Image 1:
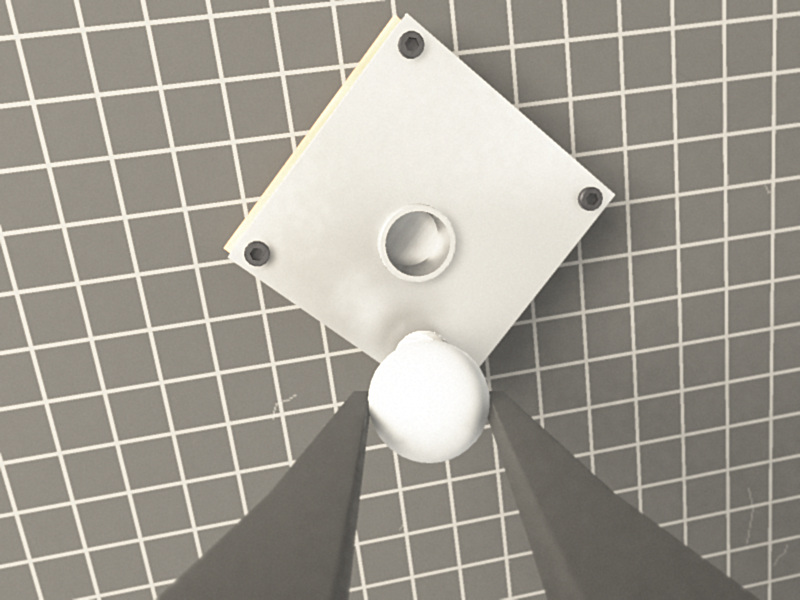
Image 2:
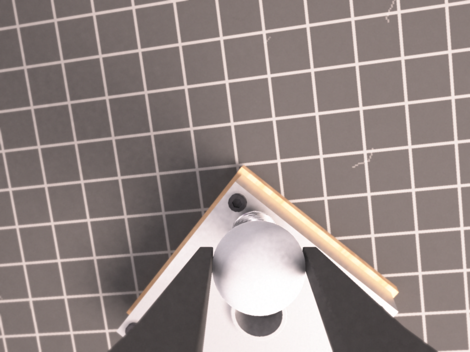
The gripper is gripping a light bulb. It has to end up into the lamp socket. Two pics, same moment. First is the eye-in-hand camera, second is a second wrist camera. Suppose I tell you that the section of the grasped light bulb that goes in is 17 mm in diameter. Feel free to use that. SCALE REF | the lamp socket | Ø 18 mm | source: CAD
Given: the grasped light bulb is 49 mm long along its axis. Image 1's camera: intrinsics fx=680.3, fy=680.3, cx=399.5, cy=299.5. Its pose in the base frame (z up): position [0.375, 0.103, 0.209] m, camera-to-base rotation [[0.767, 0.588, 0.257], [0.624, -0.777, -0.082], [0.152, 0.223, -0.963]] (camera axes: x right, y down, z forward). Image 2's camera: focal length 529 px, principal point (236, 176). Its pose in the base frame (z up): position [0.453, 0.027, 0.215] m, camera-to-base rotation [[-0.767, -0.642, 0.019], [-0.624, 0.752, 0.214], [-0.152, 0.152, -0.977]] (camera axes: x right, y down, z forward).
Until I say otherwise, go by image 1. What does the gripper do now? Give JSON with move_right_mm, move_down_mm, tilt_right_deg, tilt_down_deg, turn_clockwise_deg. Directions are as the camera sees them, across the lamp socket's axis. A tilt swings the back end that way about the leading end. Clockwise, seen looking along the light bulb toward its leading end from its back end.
{"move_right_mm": -1.4, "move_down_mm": -31.9, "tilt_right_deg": 9, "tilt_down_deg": 2, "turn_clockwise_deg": 0}
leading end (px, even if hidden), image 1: (423, 358)
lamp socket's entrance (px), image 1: (417, 244)
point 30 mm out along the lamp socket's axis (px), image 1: (441, 262)
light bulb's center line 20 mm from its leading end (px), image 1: (426, 380)
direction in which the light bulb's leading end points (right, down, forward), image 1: [0.00, -0.19, 0.98]
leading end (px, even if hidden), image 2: (254, 232)
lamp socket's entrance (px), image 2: (258, 314)
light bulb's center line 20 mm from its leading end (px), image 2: (256, 250)
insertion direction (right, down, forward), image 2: [0.15, -0.15, 0.98]
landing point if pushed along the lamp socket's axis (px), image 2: (255, 230)
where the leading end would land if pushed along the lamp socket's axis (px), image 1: (422, 356)
